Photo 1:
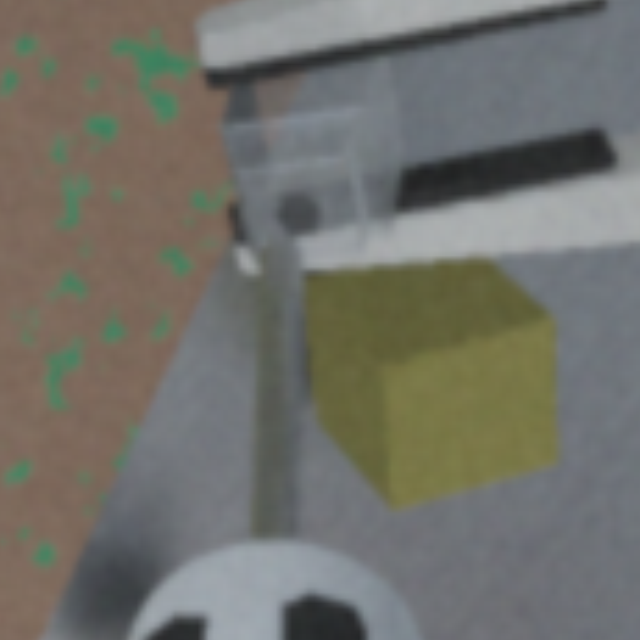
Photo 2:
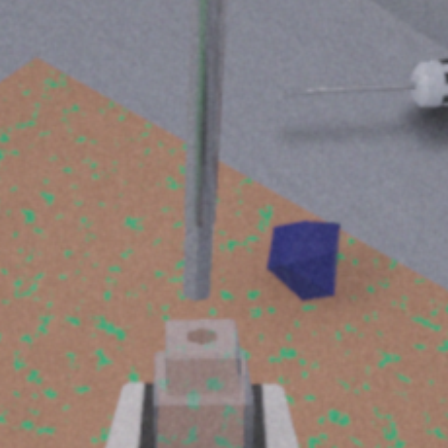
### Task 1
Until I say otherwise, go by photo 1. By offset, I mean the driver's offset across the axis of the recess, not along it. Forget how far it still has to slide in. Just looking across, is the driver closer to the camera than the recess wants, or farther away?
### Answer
farther away
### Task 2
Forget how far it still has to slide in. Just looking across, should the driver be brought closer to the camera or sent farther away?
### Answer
closer
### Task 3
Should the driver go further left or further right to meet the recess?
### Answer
right
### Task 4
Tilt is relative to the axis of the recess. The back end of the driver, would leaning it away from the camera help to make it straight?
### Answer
Yes
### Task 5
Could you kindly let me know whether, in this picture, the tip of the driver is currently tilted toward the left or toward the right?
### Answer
The tip is tilted toward the left.
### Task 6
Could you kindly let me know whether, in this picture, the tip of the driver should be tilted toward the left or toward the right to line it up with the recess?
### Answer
The tip should be tilted toward the right.
